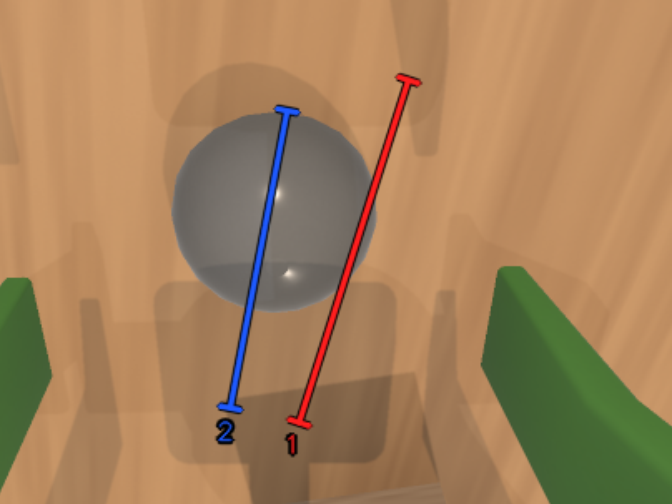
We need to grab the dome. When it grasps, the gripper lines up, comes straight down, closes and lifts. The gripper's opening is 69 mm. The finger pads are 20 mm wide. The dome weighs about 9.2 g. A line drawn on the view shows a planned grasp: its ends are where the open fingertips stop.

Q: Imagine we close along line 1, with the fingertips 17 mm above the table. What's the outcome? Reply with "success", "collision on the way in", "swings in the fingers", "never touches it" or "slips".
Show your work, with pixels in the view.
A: Open fingertips: [299, 422] and [408, 80]
Way in: clear.
The fingers overlap it by 2 mm from their tips.
They meet a corner or a slope.
That's too steep for friction to hold.
Answer: slips
